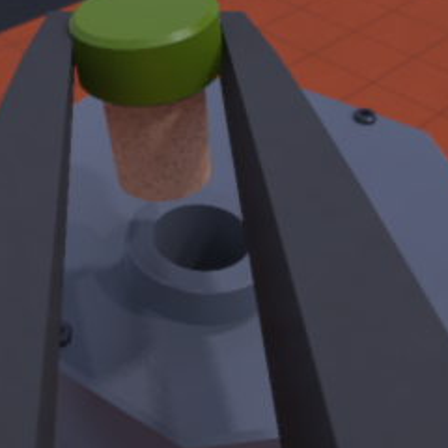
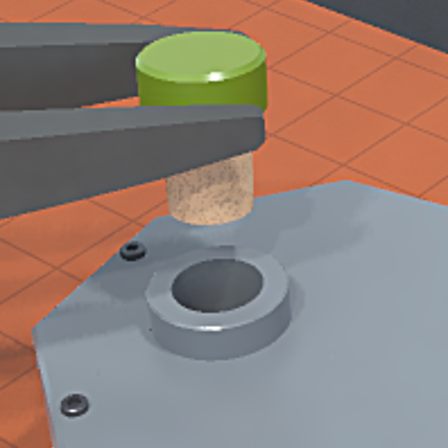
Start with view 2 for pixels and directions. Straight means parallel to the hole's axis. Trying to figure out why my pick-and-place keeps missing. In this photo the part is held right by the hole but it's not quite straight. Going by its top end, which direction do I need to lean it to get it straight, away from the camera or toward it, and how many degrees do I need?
Toward the camera, 8°

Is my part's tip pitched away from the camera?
No.

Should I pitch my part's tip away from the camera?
Yes.

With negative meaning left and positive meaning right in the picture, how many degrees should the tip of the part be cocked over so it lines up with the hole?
3°

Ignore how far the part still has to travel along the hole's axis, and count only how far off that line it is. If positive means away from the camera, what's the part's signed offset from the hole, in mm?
+6.7 mm

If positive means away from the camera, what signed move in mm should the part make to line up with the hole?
-6.7 mm
